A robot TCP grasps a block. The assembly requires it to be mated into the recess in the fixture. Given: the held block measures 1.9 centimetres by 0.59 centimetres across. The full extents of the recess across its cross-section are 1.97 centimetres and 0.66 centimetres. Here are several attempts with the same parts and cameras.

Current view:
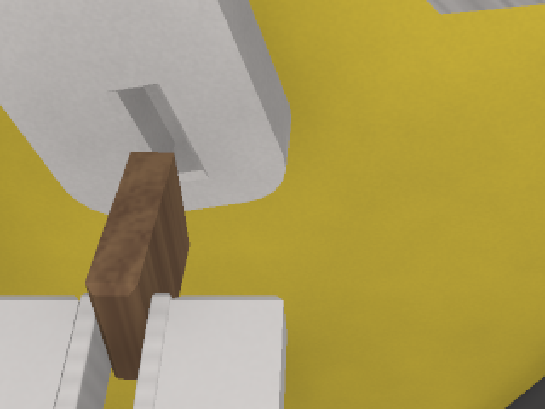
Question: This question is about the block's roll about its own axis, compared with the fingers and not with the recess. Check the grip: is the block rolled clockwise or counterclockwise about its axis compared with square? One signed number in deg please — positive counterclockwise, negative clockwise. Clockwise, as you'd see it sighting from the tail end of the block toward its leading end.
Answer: 0

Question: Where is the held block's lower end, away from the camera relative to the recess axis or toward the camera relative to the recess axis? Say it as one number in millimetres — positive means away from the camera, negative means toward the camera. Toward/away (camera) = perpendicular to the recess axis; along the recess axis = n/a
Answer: -1.7

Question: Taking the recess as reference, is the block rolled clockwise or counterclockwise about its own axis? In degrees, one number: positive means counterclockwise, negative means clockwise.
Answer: -14

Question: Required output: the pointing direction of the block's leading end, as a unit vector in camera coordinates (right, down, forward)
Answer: [0.02, -0.60, 0.80]

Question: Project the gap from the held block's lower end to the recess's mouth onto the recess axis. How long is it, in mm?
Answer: 12.3 mm

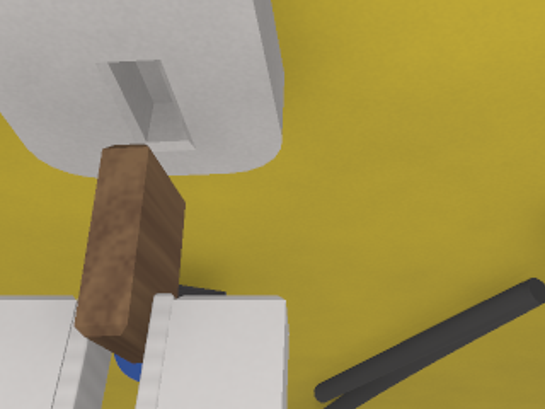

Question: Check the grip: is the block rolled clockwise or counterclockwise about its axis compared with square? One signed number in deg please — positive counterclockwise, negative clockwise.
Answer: 4

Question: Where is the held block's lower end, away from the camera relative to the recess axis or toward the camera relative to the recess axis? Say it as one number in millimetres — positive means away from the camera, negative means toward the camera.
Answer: 1.6

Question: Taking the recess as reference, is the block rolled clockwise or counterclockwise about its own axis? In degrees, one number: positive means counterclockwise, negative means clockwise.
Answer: 0

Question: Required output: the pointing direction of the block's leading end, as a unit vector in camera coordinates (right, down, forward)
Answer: [-0.02, -0.85, 0.52]

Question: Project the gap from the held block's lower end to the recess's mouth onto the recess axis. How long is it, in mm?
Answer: 9.0 mm

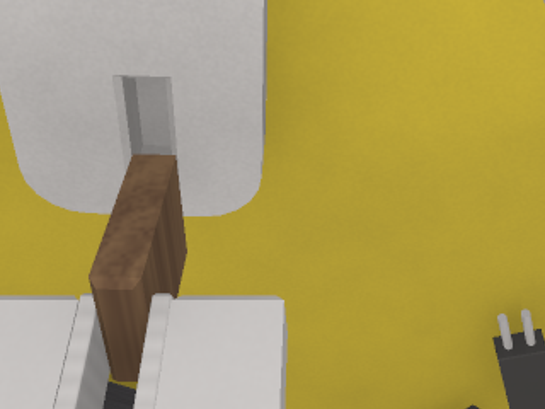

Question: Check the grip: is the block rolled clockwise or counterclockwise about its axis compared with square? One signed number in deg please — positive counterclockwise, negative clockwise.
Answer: -2

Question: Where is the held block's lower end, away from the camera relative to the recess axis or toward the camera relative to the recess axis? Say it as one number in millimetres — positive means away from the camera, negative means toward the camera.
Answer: 1.2

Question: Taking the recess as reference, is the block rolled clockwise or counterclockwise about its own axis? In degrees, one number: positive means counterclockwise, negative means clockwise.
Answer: 2

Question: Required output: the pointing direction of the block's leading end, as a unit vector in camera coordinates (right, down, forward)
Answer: [0.00, -0.55, 0.84]

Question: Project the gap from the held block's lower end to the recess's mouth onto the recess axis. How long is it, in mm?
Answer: 12.4 mm

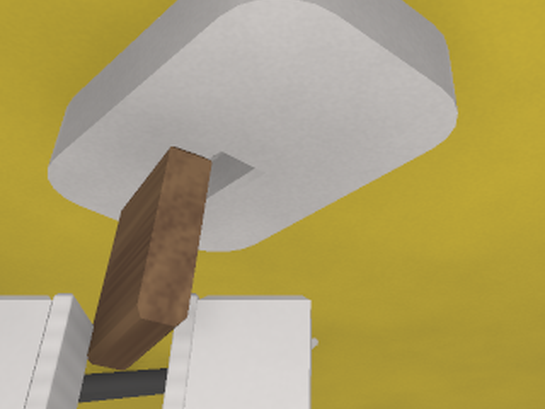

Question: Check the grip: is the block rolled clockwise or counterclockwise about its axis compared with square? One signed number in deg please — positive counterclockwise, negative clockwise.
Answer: -32

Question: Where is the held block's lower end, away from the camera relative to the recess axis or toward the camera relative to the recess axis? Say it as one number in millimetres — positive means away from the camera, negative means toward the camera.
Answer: -12.3

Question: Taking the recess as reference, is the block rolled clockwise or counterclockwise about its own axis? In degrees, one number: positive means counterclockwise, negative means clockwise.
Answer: 12

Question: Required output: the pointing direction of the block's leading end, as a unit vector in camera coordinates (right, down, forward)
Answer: [0.02, -0.74, 0.67]

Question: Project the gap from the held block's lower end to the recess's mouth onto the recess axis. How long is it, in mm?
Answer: 6.9 mm

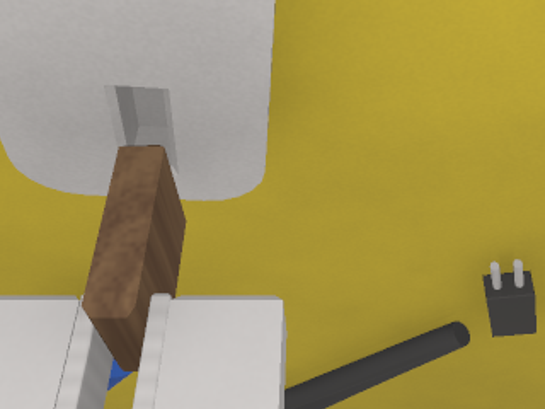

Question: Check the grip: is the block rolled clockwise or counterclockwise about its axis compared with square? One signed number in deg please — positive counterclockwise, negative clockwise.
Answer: 0

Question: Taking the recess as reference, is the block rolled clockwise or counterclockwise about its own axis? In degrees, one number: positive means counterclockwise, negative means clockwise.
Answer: 6

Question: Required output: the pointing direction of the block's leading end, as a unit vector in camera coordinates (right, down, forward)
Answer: [0.00, -0.75, 0.66]

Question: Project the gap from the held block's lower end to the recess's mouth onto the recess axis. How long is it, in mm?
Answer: 7.8 mm

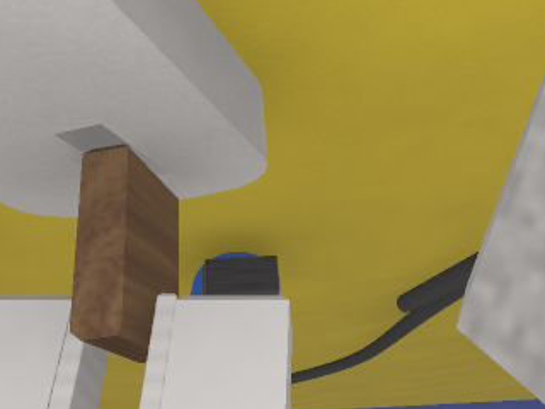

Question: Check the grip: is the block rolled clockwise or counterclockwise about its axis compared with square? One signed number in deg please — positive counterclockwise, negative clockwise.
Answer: 9

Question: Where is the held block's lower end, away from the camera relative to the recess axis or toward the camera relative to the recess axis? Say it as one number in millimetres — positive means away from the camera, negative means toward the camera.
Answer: 2.5

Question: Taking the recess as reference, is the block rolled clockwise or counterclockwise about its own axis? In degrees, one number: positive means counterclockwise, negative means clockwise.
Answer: -7

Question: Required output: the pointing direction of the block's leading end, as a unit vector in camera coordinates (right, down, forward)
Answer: [-0.11, -0.85, 0.51]

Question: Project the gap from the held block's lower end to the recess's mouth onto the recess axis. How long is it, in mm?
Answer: 0.5 mm

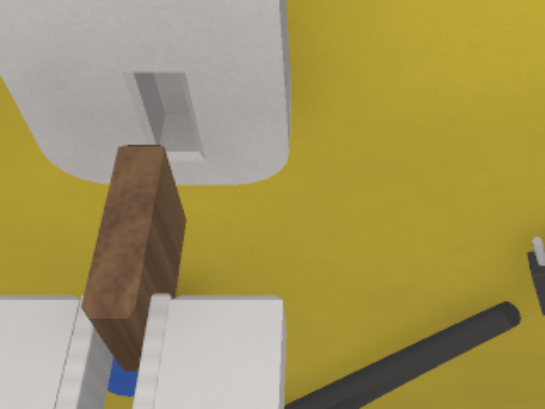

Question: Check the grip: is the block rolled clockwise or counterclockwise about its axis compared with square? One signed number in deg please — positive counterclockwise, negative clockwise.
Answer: 0

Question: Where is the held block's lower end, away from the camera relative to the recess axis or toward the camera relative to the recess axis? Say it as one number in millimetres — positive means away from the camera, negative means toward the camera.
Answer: 0.0

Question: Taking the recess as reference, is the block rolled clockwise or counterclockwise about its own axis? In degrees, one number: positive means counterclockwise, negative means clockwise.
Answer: 0

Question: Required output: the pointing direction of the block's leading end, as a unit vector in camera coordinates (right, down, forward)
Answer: [0.00, -0.76, 0.65]

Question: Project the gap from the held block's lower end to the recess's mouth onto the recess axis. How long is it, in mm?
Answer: 10.6 mm
